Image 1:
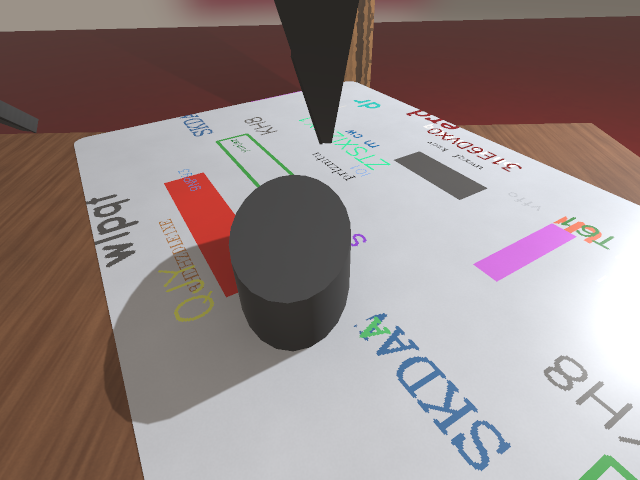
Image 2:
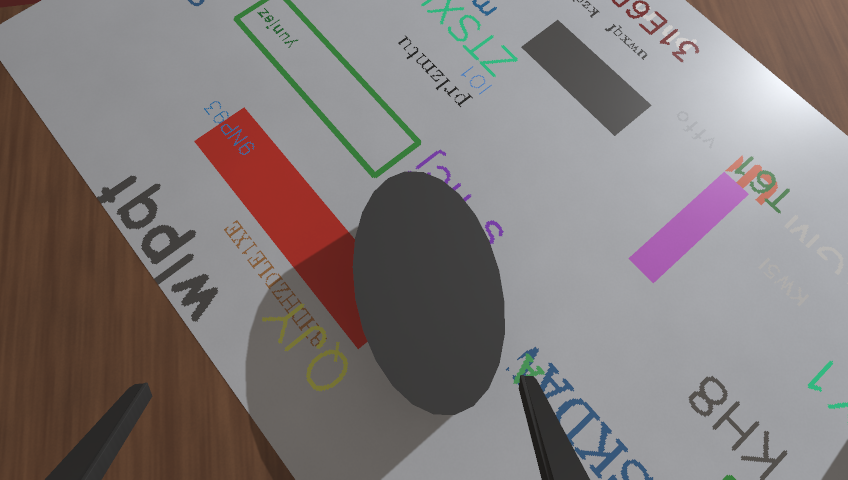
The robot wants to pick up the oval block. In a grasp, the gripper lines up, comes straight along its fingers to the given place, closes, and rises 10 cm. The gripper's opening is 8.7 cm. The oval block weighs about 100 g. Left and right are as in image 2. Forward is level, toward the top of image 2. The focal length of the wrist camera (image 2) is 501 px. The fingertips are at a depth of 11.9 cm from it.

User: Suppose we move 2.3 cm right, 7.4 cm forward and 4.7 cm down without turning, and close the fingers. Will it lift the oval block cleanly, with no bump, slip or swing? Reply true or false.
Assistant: false

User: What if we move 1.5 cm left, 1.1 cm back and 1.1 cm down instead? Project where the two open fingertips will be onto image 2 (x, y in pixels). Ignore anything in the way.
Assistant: [104, 434] and [453, 427]

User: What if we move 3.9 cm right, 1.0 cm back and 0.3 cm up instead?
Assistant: [309, 435] and [695, 427]
